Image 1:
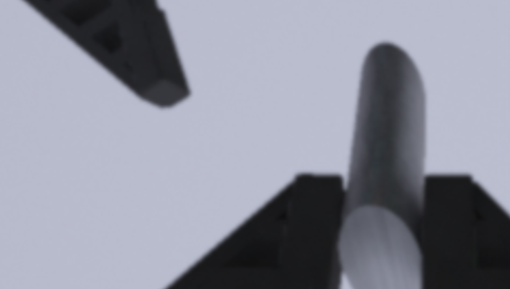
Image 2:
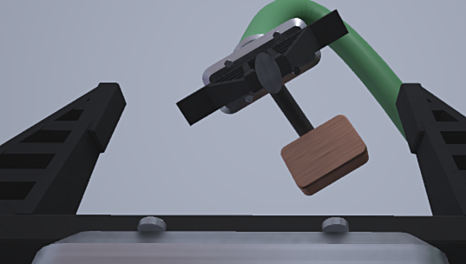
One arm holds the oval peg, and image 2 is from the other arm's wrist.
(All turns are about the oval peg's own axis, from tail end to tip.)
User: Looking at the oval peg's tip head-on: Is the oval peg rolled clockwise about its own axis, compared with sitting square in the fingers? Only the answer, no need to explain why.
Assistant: Yes
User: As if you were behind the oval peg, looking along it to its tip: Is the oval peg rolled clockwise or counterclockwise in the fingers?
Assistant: Counterclockwise
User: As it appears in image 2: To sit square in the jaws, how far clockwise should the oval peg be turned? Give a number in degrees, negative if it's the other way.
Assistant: -8.3
